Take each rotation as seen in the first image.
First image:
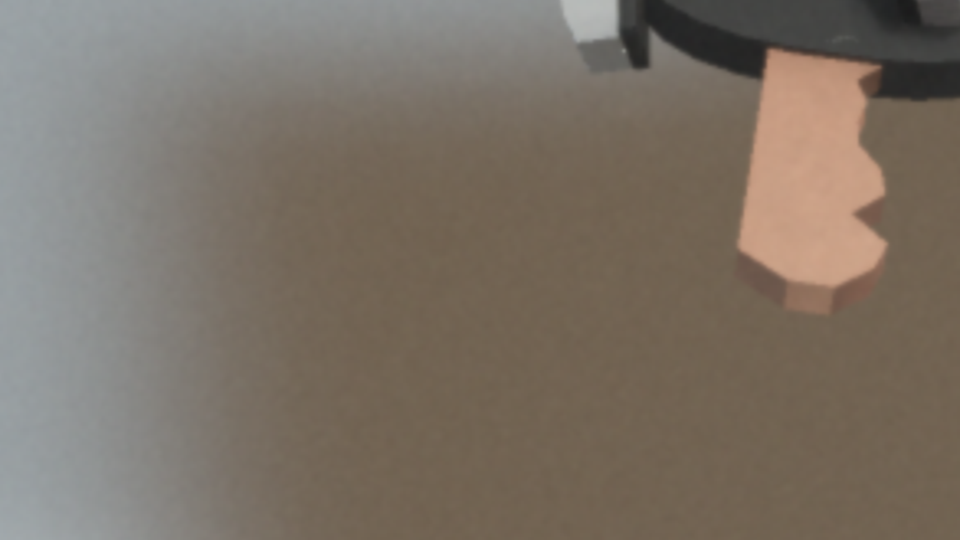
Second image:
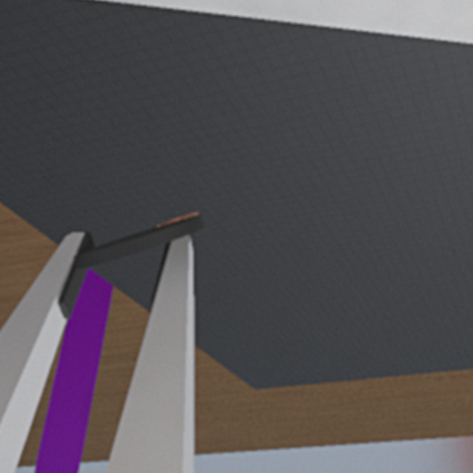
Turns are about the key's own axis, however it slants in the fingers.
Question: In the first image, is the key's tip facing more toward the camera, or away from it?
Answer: toward
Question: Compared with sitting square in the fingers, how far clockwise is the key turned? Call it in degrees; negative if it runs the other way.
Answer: 17
